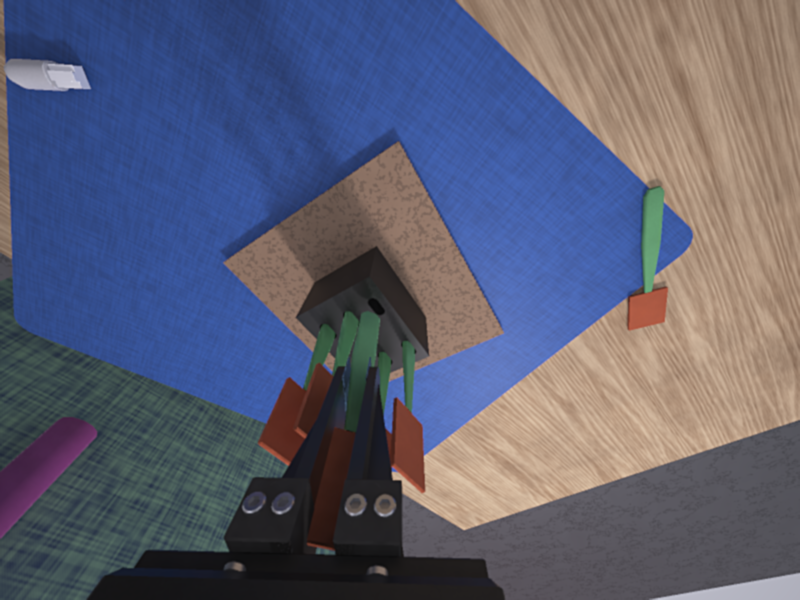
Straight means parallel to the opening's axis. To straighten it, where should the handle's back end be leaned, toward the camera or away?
It should be leaned away from the camera.

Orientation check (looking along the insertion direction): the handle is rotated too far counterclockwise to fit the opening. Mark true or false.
True

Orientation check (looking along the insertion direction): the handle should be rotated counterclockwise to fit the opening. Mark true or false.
False

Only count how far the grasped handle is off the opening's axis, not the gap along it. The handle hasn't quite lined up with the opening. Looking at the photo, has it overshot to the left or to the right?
It has overshot to the left.

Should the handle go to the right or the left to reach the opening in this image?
The right

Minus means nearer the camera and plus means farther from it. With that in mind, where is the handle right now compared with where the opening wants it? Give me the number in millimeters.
+1 mm

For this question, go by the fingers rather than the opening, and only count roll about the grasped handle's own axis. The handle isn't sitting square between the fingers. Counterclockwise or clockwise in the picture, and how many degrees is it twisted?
Clockwise, 25°
